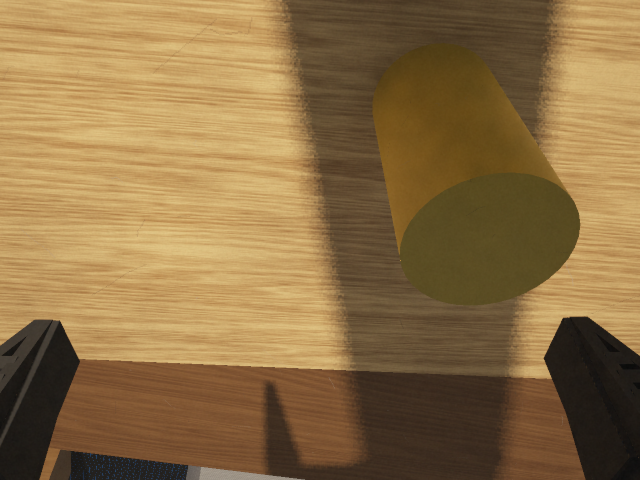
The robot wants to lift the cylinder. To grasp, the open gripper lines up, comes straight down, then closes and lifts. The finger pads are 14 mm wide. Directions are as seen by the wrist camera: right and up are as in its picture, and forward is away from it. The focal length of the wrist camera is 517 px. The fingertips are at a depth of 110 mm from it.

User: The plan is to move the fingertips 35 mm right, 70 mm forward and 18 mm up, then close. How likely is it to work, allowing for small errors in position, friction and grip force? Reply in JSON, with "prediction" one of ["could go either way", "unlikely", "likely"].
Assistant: {"prediction": "unlikely"}

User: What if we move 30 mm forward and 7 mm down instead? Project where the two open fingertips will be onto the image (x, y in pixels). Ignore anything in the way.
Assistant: [125, 344] and [502, 342]

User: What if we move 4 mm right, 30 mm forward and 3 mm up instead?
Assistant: [138, 309] and [516, 307]

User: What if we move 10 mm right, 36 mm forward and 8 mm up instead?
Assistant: [168, 286] and [530, 284]

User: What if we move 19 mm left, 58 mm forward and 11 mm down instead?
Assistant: [97, 339] and [412, 337]

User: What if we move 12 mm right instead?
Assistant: [127, 340] and [608, 337]

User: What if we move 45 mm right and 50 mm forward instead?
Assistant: [297, 309] and [626, 307]

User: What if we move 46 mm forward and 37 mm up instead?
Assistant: [145, 186] and [483, 186]
